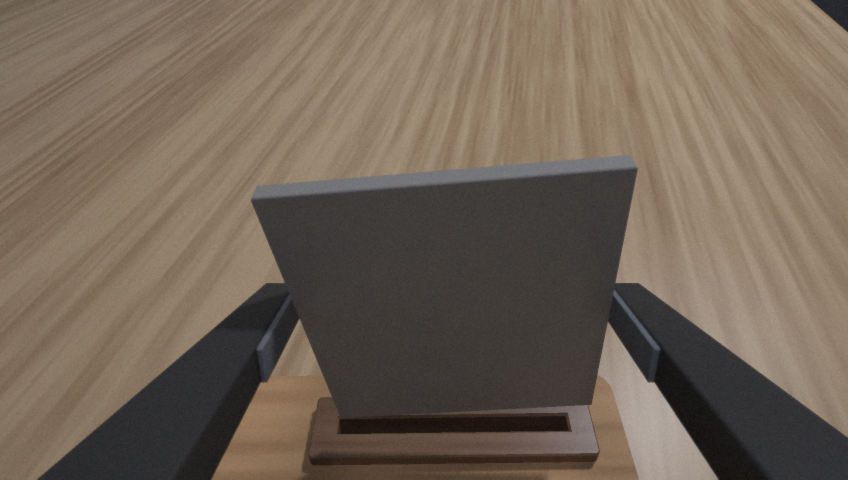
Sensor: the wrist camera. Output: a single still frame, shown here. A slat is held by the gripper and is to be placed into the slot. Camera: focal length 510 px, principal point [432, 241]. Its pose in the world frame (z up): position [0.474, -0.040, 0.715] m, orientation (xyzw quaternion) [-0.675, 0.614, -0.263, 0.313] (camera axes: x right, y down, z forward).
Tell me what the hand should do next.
Swing the slat's rear end 4° right, pivoting on its leading end. Move the slat 2.9 mm left and 2.3 mm to the far side. Then slide it straight in.

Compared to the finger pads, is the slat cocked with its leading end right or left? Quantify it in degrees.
right, 6°

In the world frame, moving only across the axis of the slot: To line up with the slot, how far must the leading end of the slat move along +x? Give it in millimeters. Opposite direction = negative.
+2.1

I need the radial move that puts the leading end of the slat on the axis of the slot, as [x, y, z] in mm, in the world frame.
[2.1, 3.0, 0.0]

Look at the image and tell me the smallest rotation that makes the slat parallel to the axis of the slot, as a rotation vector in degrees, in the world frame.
[4, 0, 0]

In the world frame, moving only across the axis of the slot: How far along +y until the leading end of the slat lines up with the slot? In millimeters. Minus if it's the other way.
+3.0
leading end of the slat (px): [463, 404]
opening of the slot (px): [452, 423]
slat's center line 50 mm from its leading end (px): [447, 254]
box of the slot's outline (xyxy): [336, 414, 569, 433]
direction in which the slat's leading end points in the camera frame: [0.10, 0.75, 0.65]
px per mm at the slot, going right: 3.8
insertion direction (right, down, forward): [0.03, 0.75, 0.67]
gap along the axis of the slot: 13.5 mm
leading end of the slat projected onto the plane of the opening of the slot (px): [463, 432]
